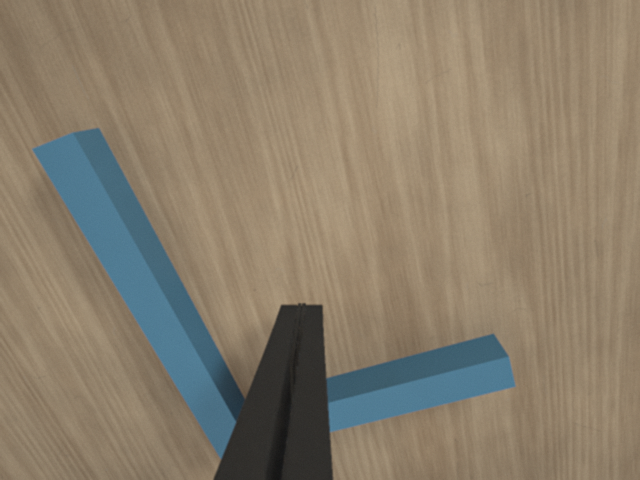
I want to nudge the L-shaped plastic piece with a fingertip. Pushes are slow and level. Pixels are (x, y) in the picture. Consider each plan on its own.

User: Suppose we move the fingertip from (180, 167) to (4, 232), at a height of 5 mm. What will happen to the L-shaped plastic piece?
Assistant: It slides, and turns counterclockwise by about 30° (seen from above).

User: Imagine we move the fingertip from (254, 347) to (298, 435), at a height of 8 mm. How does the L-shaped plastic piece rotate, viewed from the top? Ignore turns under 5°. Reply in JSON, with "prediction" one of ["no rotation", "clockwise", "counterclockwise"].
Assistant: {"prediction": "no rotation"}

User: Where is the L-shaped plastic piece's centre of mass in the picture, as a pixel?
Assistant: (260, 350)

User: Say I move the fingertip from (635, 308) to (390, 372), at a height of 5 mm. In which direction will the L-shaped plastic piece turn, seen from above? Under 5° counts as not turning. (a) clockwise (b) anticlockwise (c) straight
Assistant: a

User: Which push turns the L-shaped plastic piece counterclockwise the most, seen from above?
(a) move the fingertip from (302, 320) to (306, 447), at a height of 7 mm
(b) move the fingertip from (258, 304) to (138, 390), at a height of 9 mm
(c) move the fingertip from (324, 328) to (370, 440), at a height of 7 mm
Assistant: (b)

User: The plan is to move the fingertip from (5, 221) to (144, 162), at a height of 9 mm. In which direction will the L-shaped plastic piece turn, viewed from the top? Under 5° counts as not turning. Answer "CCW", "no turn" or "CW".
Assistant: CW

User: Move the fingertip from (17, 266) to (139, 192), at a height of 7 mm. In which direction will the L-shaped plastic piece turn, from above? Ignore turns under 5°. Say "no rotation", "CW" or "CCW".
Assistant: CW

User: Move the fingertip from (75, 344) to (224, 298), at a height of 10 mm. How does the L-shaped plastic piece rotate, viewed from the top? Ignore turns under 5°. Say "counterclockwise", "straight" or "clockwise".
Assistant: clockwise
